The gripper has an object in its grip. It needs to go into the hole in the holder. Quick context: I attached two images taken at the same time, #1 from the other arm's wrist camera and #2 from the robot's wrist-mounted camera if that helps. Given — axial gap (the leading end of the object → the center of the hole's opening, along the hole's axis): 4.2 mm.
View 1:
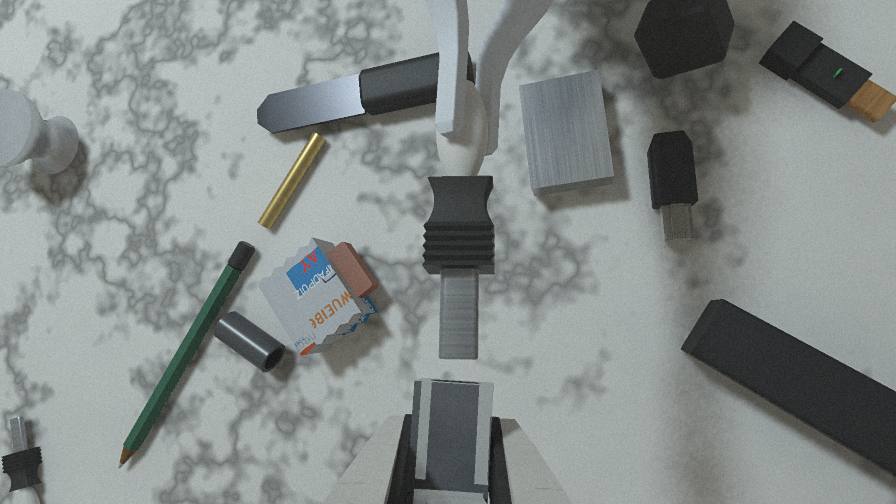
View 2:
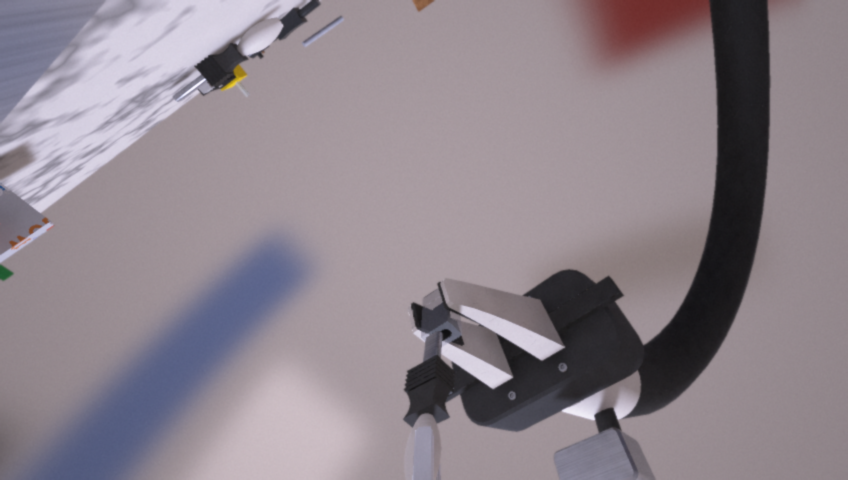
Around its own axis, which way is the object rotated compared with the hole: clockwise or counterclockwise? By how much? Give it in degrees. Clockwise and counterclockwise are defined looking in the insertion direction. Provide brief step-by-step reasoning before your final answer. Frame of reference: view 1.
Across its leading end, its midline runs from (439, 359) to (476, 359)
Matched to the hole, that would run from (439, 359) to (476, 359)
So it's rolled about 0°
Answer: 0°

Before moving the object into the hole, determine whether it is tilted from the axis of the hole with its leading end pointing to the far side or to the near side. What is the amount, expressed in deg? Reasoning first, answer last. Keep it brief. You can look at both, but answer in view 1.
If it were straight, the object would be seen about 88° from end-on
It's seen about 91° from end-on
Its rear end leans 91 - 88 = 3° to the far side, so its leading end points to the near side
Answer: near side, 3°

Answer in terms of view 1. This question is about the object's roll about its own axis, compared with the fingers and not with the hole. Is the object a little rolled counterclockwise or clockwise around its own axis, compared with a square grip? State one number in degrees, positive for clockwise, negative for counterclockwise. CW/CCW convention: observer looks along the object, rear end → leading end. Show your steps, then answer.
Across its leading end, its midline runs from (439, 359) to (476, 359)
Square in the fingers, that would run from (443, 359) to (473, 359)
So it's rolled about 31° counterclockwise
Answer: -31

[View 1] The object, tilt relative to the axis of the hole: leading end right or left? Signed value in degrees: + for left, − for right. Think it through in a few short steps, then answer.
Leading end at (458, 359)
50 mm back along its center line: (462, 137)
If it were straight, that would be at (471, 133)
The difference has a component of 9.5 px left
At about 4.4 px/mm, that's 9.5 / 4.4 = 2.2 mm
Its rear end leans asin(2.2 / 50) = 3° that way, so its leading end points right
Answer: -3

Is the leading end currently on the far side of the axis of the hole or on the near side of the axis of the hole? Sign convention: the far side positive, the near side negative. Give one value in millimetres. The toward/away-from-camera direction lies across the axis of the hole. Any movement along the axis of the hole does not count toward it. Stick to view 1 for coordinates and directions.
4.9

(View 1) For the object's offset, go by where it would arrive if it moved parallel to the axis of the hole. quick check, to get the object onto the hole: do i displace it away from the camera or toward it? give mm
toward the camera, 4.9 mm
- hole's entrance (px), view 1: (455, 381)
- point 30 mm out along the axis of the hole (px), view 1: (464, 233)
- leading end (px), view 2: (434, 336)
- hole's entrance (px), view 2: (441, 336)
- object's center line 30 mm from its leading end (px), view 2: (428, 395)
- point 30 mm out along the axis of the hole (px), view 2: (442, 393)
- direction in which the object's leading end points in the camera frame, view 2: [0.09, -0.48, 0.87]
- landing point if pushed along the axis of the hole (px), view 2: (434, 329)
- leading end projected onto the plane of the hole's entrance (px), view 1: (457, 380)

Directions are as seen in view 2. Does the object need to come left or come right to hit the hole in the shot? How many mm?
Right, 3.2 mm

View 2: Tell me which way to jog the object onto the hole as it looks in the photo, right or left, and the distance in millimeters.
Right, 3.2 millimeters
